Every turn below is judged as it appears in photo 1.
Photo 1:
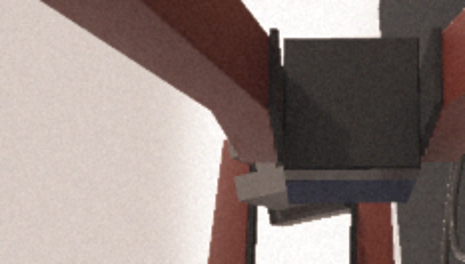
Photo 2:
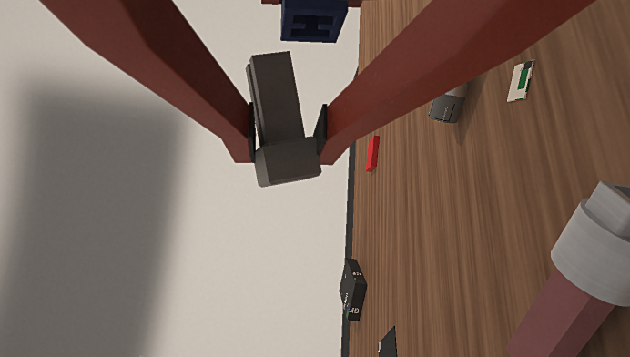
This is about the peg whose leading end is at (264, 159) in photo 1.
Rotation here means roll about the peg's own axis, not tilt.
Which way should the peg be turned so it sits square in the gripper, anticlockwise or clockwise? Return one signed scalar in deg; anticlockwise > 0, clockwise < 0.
-12.7

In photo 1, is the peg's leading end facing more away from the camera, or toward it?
Toward

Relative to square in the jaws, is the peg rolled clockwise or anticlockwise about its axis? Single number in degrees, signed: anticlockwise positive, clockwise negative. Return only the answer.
12.7
